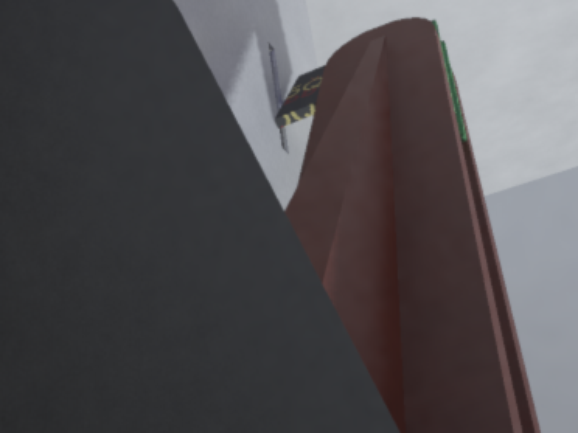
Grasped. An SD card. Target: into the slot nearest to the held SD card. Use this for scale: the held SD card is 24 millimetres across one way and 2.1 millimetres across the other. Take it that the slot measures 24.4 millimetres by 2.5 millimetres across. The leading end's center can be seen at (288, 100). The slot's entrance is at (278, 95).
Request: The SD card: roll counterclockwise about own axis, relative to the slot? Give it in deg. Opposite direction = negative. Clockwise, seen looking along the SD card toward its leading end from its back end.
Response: -41.0
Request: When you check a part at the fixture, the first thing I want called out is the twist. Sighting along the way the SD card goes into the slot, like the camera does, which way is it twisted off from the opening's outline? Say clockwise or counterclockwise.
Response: clockwise
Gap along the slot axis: 1 mm
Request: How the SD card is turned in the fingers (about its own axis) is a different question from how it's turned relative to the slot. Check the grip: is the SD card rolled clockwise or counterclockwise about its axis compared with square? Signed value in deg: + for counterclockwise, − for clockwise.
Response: -6.0
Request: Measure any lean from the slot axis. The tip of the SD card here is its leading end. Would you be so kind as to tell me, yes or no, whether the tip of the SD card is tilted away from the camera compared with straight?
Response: Yes
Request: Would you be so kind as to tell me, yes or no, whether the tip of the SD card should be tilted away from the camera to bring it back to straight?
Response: No
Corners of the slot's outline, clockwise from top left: (269, 44), (274, 50), (287, 151), (282, 146)
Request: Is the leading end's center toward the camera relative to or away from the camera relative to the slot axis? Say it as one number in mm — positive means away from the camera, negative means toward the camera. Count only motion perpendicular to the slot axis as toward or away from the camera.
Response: 3
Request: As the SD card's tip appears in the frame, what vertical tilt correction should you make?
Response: Tip tilted up
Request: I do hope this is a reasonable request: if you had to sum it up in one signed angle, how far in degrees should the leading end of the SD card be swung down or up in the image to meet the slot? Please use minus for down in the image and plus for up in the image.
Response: +2.3°
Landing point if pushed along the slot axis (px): (285, 101)
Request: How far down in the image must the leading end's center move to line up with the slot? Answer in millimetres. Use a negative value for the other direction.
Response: -2
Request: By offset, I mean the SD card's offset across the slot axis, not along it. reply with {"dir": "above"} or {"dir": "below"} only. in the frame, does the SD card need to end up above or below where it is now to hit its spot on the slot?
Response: {"dir": "above"}
